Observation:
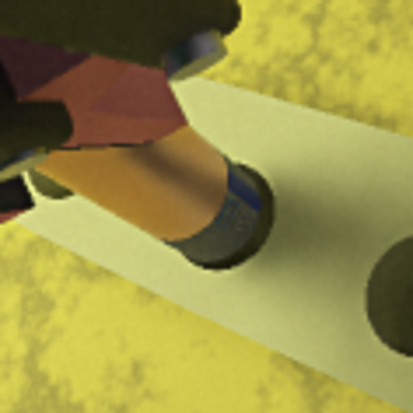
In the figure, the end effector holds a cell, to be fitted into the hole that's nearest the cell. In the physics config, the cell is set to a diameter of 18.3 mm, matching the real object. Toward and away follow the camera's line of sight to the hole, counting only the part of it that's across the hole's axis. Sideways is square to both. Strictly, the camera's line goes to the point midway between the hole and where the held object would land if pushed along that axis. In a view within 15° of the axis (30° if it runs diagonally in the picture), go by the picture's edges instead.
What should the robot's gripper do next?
It's lined up and straight, so guide it straight in.
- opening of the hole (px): (222, 215)
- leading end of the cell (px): (213, 212)
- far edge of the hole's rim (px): (184, 189)
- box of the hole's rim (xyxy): [173, 162, 275, 270]
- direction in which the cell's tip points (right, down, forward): [0.54, 0.41, 0.73]
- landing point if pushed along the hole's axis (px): (220, 217)
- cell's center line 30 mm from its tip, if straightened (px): (128, 153)
